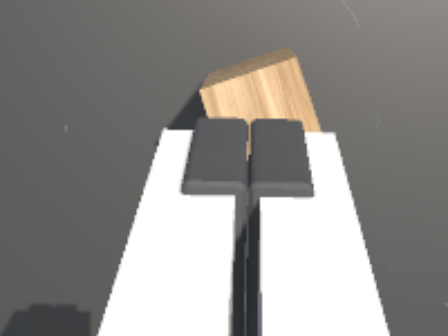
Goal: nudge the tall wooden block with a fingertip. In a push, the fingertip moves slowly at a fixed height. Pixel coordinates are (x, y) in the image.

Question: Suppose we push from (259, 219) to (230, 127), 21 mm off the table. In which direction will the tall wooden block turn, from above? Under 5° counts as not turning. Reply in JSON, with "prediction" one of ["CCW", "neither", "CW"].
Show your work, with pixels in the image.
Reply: In the image, it goes mostly up.
The center of mass is at (259, 100).
The push's line passes left of the center of mass.
Pushing up, left of the center of mass, turns it clockwise.
Answer: {"prediction": "CW"}
